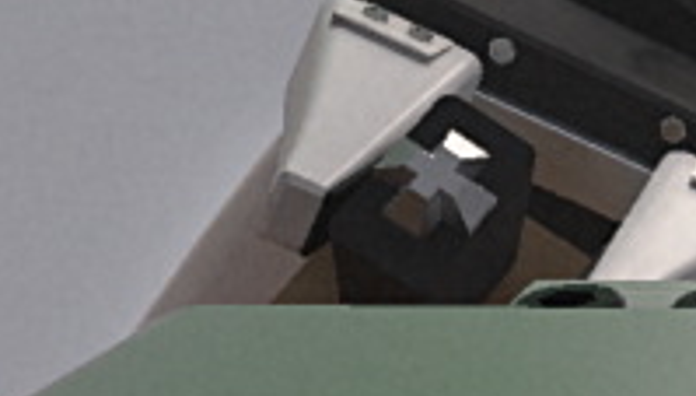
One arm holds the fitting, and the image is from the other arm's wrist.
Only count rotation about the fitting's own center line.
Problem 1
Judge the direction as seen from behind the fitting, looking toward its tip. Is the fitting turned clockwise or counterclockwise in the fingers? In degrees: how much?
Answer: 10° counterclockwise
